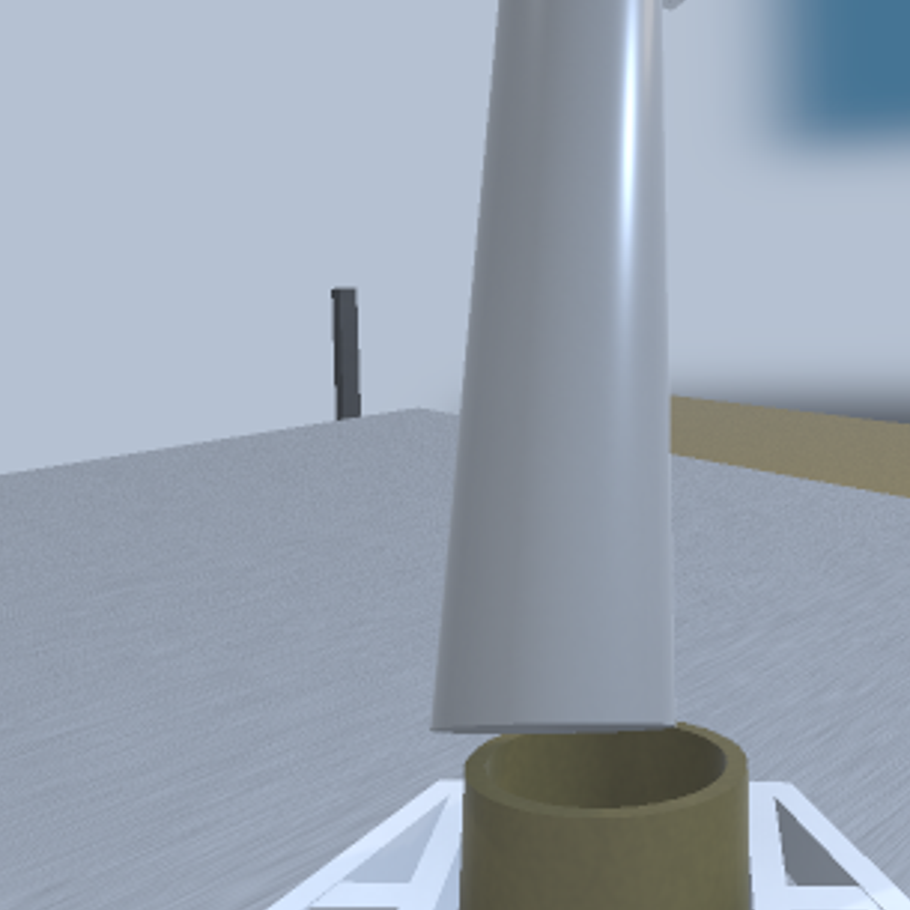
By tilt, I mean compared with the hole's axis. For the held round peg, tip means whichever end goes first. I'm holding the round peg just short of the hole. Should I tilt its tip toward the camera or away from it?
Away from the camera.
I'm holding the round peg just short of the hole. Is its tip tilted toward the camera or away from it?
Toward the camera.
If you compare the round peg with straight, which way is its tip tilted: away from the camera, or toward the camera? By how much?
Toward the camera, 19.1 degrees
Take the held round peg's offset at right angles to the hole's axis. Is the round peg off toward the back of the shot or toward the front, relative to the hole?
Toward the front
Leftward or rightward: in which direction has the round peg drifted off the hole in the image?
Leftward
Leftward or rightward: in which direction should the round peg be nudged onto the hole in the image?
Rightward
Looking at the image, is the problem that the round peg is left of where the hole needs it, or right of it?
It's left of it.
